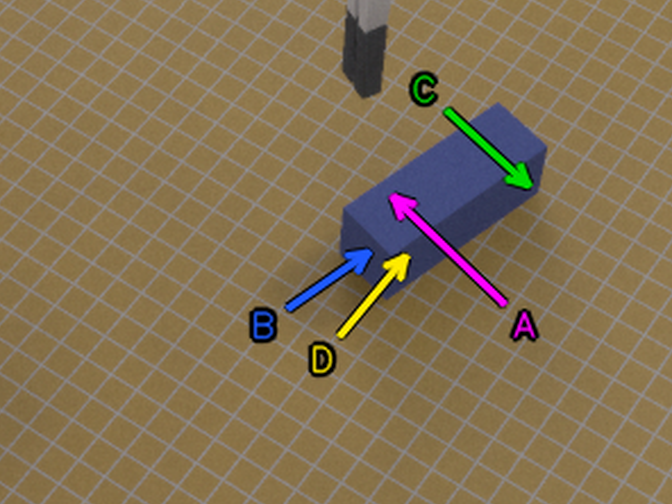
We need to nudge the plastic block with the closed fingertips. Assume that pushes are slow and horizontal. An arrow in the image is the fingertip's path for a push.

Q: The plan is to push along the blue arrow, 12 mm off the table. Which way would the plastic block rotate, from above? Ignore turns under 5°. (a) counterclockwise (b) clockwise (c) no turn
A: c
